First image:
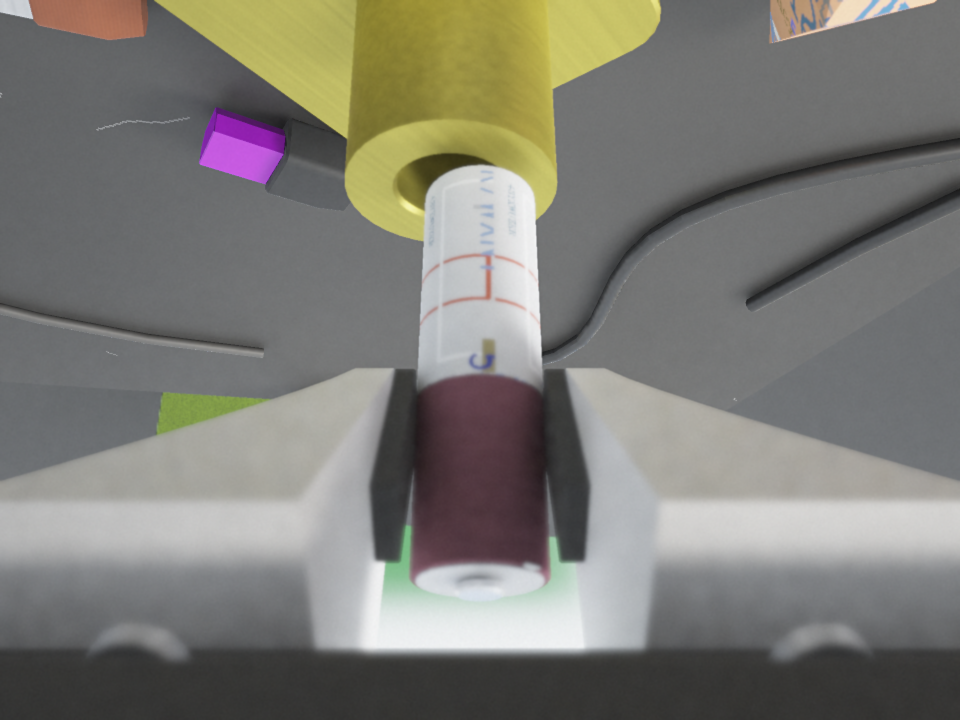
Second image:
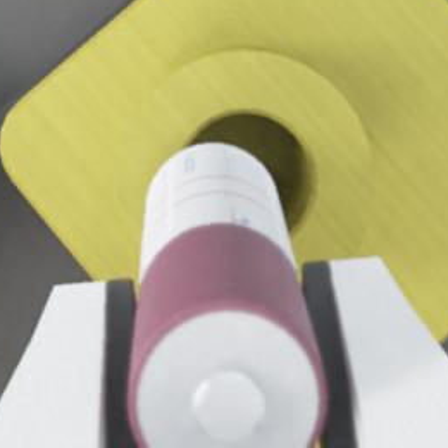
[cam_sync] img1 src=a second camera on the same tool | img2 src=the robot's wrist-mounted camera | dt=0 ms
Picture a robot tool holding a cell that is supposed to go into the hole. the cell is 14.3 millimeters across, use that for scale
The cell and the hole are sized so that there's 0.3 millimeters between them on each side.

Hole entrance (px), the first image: (451, 189)
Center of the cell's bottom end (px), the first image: (479, 201)
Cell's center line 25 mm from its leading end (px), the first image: (479, 366)
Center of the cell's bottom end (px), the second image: (212, 208)
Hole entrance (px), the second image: (245, 181)
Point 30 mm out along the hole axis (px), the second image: (254, 222)
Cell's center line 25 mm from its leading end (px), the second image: (218, 285)
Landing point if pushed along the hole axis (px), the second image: (212, 204)
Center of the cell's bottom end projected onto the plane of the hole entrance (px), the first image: (479, 179)

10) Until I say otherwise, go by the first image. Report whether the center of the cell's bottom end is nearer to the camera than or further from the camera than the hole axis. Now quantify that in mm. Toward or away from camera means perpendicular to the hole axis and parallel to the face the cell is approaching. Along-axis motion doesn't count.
2 mm nearer

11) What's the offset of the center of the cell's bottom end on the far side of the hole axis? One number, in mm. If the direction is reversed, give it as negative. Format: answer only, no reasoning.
-2

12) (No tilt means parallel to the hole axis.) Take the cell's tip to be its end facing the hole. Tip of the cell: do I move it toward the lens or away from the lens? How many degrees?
Toward the lens, 8°

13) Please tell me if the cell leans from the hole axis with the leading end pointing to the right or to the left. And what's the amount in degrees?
1° right

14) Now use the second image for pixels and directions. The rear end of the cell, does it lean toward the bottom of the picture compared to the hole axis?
Yes

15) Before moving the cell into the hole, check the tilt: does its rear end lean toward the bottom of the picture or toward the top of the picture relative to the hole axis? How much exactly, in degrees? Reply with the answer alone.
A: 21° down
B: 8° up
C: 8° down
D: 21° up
C
